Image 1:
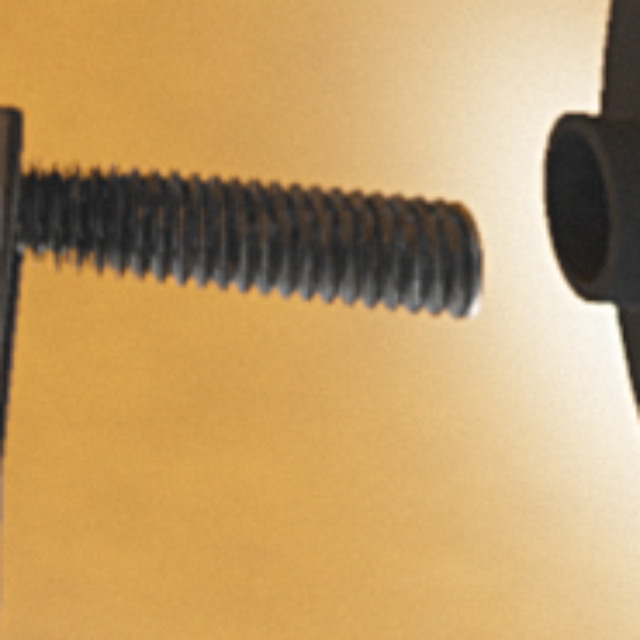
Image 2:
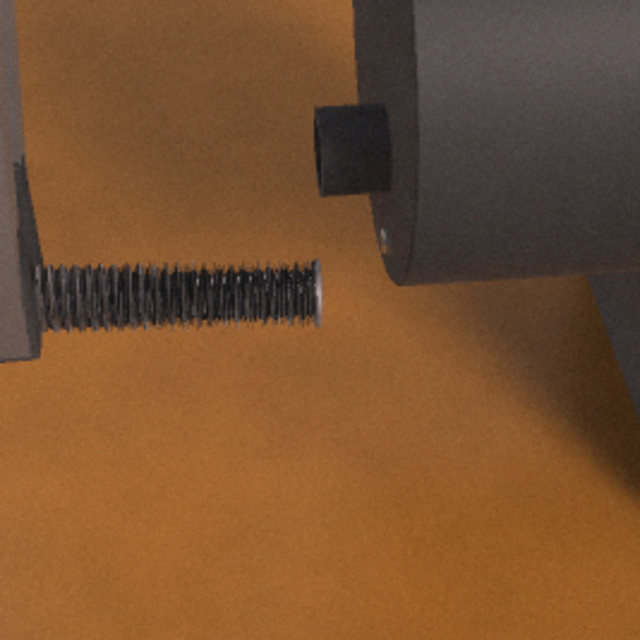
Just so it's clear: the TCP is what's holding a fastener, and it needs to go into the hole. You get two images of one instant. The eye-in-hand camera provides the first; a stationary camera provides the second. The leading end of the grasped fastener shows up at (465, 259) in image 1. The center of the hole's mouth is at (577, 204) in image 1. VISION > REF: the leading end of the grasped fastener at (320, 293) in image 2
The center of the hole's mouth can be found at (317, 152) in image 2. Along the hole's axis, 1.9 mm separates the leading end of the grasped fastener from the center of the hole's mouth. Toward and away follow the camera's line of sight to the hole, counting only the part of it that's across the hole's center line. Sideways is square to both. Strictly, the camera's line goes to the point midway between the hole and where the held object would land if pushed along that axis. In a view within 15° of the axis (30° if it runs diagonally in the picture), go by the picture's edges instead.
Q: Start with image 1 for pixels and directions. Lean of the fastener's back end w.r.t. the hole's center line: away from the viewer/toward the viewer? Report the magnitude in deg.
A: toward, 3°
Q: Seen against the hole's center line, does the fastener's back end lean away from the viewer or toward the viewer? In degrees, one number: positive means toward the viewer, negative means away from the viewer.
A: +3
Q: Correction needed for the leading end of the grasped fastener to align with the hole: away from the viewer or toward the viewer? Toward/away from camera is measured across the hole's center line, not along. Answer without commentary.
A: toward
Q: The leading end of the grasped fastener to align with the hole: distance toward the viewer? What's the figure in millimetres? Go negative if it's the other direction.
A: +25.3
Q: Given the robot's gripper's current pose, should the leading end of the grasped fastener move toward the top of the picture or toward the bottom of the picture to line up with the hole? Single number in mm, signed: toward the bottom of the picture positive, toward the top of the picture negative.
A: -5.8
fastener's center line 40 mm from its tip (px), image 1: (86, 216)
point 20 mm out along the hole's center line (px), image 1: (340, 182)
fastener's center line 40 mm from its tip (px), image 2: (81, 298)
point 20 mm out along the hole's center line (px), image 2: (203, 159)
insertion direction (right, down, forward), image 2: [1.00, -0.07, -0.04]
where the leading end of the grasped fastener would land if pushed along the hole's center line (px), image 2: (332, 292)
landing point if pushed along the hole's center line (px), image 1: (483, 261)
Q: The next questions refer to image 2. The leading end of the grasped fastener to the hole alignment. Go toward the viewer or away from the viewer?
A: away
